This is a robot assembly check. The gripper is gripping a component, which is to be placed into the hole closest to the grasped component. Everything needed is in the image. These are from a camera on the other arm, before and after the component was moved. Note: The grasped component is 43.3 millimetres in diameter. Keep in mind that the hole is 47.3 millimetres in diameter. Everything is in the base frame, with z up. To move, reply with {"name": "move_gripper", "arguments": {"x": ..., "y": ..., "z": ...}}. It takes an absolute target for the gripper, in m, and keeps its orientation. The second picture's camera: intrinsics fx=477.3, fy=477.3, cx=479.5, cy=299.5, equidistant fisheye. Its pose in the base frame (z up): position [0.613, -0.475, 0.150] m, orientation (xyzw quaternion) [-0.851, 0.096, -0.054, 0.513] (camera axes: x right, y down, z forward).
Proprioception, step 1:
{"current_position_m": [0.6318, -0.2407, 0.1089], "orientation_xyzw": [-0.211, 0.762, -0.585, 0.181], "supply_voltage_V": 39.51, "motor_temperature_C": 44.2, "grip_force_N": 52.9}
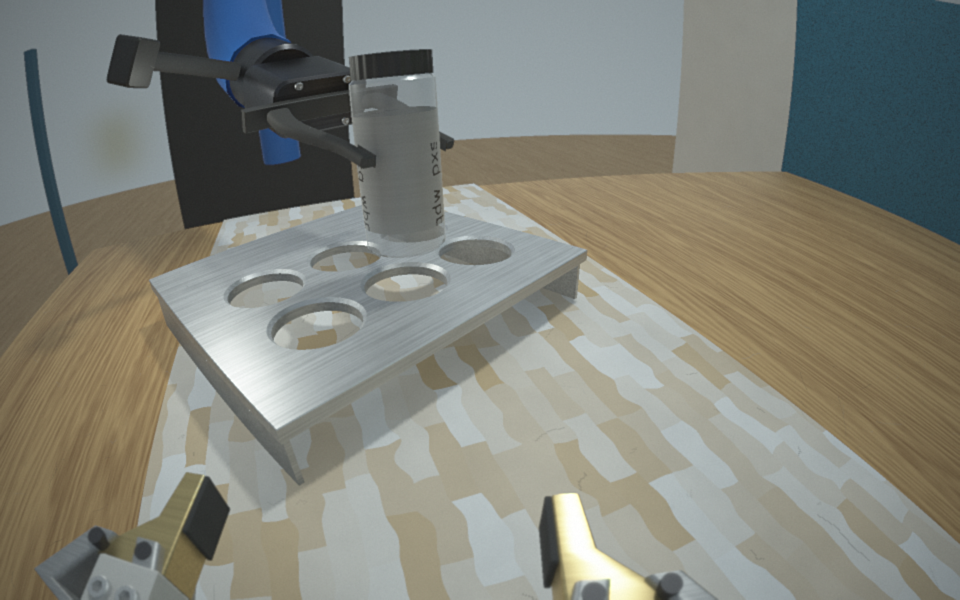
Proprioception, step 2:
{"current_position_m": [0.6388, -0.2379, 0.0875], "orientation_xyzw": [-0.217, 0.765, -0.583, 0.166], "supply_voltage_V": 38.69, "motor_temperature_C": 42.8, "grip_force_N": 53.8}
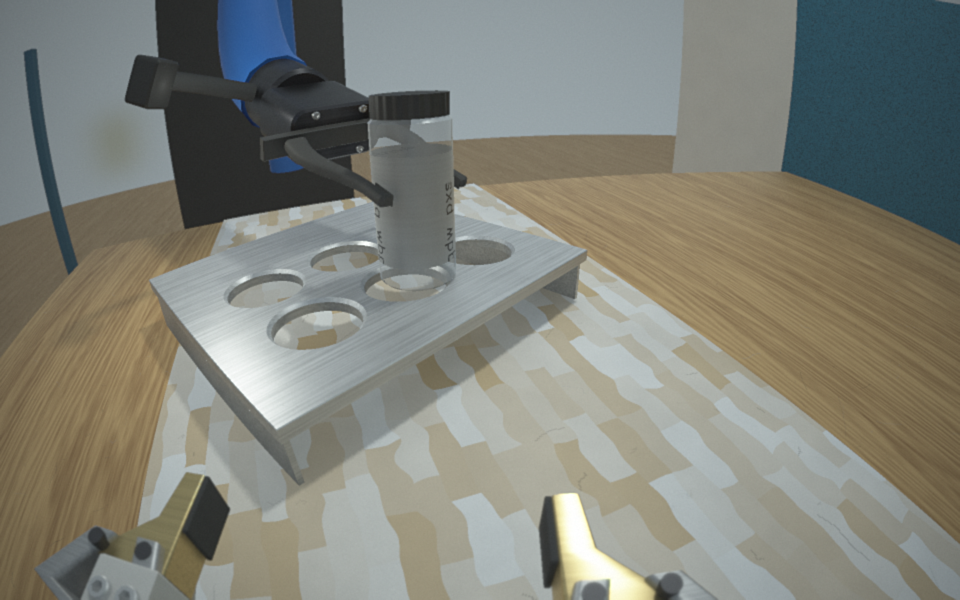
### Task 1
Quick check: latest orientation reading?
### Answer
[-0.217, 0.765, -0.583, 0.166]
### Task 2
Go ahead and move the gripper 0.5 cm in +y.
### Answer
{"name": "move_gripper", "arguments": {"x": 0.6388, "y": -0.2329, "z": 0.0875}}
